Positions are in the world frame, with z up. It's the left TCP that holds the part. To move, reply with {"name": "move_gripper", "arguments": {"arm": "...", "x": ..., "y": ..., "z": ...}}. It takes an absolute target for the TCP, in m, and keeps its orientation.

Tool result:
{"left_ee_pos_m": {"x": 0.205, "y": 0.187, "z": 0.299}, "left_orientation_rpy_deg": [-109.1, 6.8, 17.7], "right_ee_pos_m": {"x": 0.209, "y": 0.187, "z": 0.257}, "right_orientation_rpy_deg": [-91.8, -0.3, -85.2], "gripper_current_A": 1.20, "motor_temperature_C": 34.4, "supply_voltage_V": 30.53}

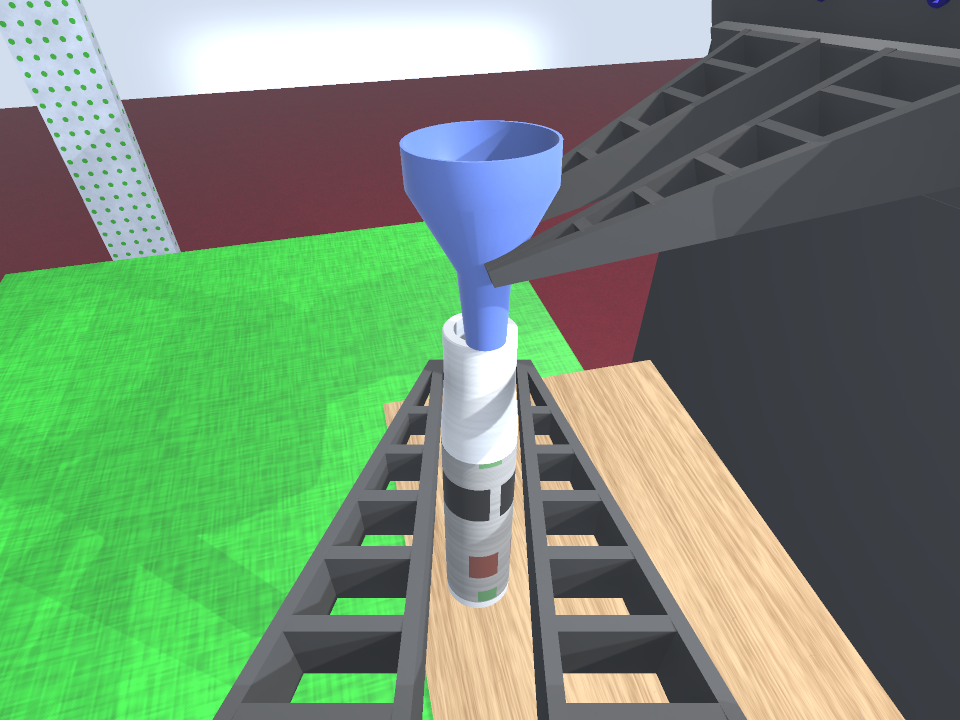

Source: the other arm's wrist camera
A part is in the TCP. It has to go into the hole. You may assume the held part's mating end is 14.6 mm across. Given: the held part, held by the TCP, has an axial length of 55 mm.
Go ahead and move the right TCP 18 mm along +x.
{"name": "move_gripper", "arguments": {"arm": "right", "x": 0.227, "y": 0.187, "z": 0.257}}
